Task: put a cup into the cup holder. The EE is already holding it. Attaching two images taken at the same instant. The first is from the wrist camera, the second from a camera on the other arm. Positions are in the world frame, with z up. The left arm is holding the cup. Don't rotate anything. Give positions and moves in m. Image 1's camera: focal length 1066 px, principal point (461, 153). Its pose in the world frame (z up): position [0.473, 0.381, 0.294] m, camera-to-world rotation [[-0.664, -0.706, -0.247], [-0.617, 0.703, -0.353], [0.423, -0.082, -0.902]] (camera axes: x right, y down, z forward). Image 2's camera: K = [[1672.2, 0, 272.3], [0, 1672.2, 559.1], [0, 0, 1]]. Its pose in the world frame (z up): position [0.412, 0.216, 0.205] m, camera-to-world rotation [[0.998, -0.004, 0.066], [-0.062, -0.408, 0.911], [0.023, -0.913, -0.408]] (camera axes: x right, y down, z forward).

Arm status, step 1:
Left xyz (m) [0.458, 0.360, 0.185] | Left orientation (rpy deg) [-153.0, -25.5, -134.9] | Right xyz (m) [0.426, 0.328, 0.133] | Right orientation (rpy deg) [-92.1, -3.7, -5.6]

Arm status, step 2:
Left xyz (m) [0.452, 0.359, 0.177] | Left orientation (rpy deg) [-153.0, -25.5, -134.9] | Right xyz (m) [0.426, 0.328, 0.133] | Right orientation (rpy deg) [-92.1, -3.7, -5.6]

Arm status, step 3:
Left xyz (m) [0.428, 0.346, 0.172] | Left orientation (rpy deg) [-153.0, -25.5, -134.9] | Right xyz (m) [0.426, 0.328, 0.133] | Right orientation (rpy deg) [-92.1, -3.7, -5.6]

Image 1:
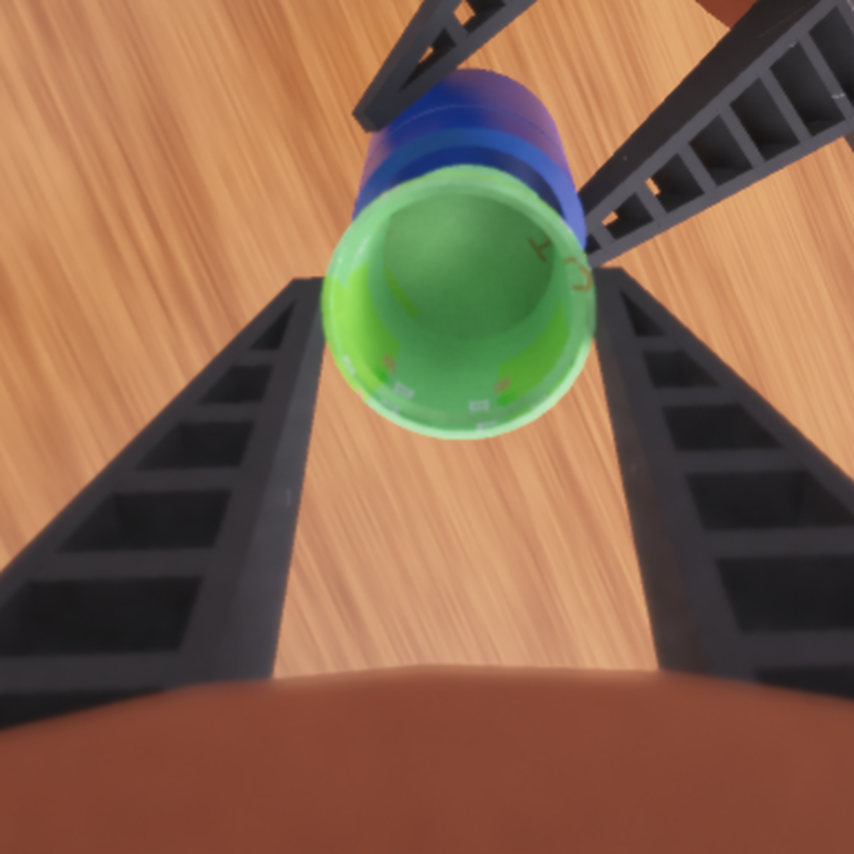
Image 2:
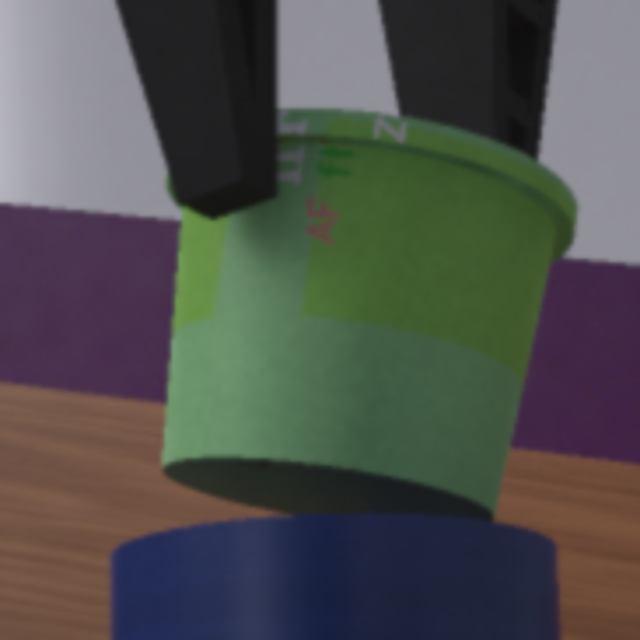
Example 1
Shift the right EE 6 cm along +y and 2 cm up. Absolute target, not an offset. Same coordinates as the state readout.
[0.426, 0.388, 0.153]
